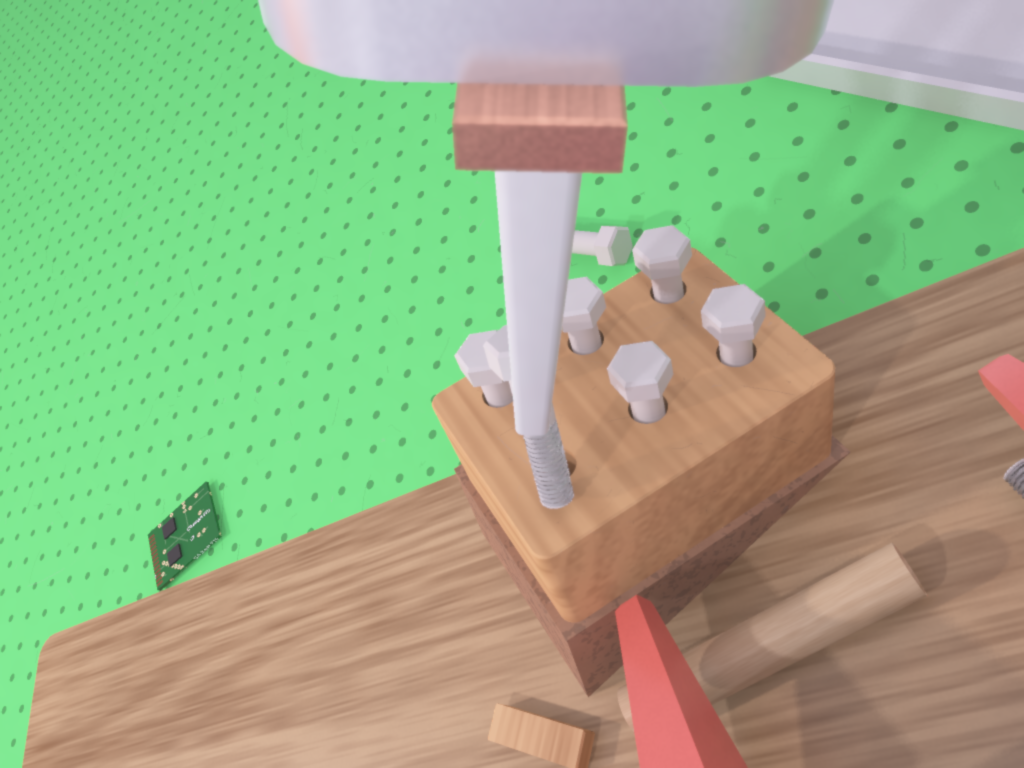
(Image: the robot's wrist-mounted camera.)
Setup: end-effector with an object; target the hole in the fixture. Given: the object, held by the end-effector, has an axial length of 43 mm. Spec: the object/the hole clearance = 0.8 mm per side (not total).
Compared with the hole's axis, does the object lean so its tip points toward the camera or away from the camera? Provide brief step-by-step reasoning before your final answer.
Tip at [557, 497]
10 mm back along its center line: [548, 463]
If it were straight, that would be at [548, 474]
The difference has a component of 11.0 px away from the camera
At about 3.74 px/mm, that's 11.0 / 3.74 = 2.9 mm
Its rear end leans asin(2.9 / 10) = 17° that way, so its tip points toward the camera
Answer: Toward

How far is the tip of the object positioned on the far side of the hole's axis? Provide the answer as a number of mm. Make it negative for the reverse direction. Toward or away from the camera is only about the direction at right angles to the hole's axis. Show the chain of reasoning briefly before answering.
Tip at [557, 497], hole at [556, 465]
Gap along the axis ≈ 1.3 mm
Pushed straight in, it lands at [558, 500]
Its miss has a component of 34.1 px toward the camera
Scale that way ≈ 3.61 px/mm
Offset = 34.1 / 3.61 = 9.4 mm
Answer: -9.4

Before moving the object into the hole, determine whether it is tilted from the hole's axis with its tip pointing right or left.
Left
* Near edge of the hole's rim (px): [562, 480]
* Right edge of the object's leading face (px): [573, 493]
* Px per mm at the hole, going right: 4.3
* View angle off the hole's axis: 35°
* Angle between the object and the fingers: 22°
